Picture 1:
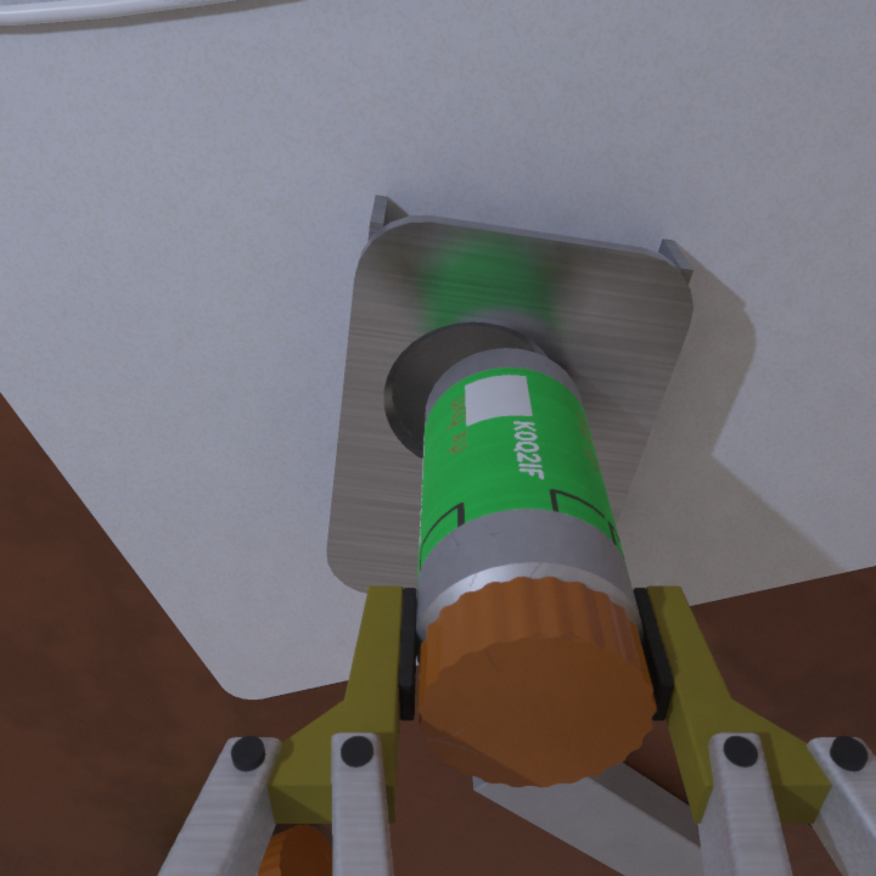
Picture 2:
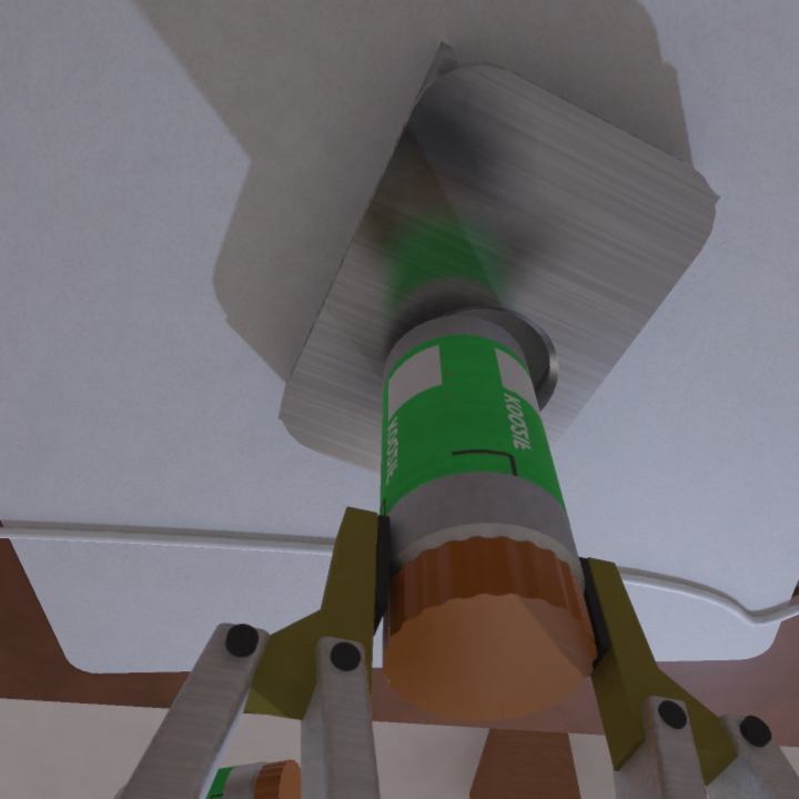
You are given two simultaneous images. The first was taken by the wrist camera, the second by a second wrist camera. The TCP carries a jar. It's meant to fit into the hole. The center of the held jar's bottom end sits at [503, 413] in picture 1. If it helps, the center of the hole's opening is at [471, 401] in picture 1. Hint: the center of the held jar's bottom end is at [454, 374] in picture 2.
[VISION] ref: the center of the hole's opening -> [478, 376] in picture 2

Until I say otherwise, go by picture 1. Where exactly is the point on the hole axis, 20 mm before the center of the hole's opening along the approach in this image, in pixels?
[474, 448]
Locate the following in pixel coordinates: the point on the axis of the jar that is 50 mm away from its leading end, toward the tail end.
[518, 552]
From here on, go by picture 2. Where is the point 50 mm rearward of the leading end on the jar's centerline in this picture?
[470, 507]
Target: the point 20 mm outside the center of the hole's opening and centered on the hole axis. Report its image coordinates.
[485, 420]
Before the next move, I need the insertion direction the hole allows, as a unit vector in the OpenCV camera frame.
[0.00, -0.56, 0.83]
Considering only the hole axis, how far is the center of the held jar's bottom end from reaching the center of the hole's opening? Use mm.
3.8 mm
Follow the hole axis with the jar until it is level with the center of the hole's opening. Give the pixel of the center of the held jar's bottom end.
[453, 366]
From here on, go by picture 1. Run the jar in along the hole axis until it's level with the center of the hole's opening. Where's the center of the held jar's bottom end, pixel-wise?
[502, 405]
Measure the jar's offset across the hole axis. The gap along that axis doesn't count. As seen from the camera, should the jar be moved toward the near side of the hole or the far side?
near
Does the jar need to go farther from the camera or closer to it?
Closer to the camera, by 2.1 mm.
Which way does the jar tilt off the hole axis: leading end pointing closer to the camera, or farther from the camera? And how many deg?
farther, 1 deg
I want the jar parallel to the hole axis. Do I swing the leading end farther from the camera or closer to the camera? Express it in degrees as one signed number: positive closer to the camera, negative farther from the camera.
+1
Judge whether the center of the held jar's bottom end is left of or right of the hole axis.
right
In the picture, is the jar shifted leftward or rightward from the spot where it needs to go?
It's shifted rightward.
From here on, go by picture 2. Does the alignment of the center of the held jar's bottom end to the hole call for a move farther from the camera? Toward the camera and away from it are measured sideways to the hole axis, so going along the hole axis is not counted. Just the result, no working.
yes
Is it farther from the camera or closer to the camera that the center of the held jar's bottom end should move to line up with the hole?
farther
